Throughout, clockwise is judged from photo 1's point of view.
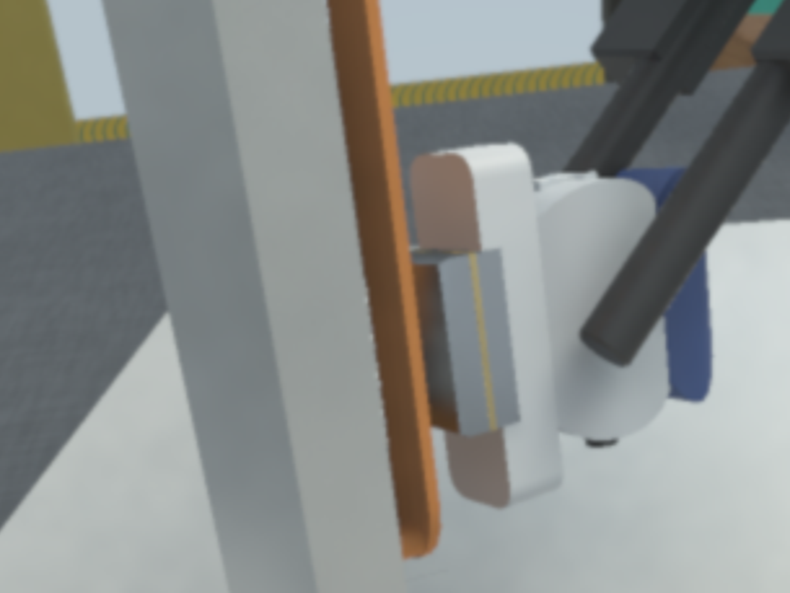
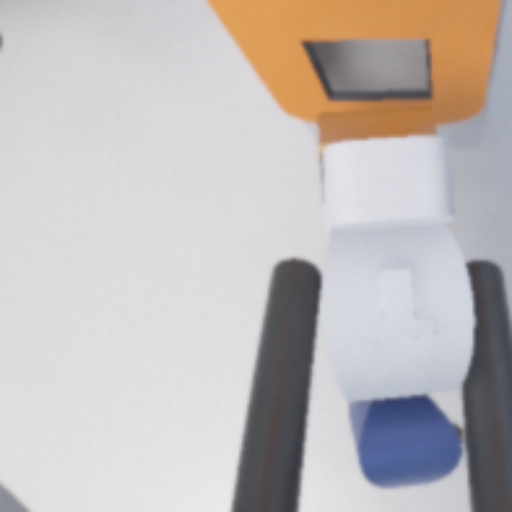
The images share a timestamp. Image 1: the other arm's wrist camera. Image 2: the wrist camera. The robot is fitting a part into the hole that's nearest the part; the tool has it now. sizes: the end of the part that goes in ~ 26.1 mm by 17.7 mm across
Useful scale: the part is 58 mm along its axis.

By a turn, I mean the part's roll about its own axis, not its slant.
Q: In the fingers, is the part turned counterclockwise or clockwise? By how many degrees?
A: Counterclockwise, 5°
